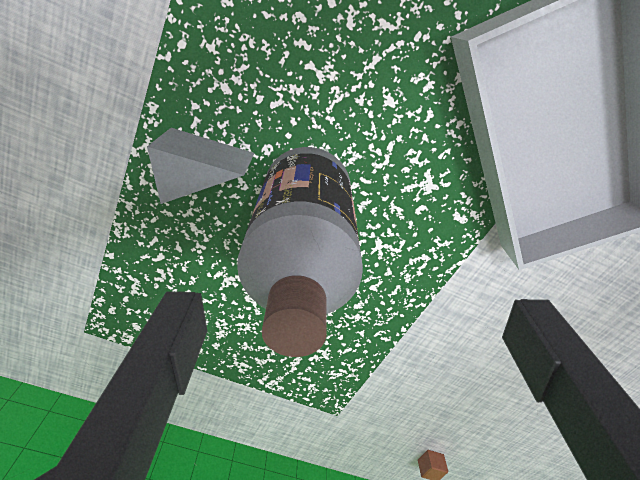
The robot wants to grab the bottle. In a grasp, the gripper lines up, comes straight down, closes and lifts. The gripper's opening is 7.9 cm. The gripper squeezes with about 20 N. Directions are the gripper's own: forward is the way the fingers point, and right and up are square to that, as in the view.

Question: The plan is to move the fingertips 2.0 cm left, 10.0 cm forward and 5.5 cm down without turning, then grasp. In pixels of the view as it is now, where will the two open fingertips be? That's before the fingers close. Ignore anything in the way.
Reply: (228, 268) and (372, 271)

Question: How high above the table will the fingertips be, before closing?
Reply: 10.5 cm

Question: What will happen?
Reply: It's held firmly, and lifts cleanly.

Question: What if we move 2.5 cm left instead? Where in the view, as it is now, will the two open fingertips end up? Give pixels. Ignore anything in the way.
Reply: (107, 309) and (410, 316)

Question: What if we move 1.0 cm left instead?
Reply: (167, 311) and (470, 317)
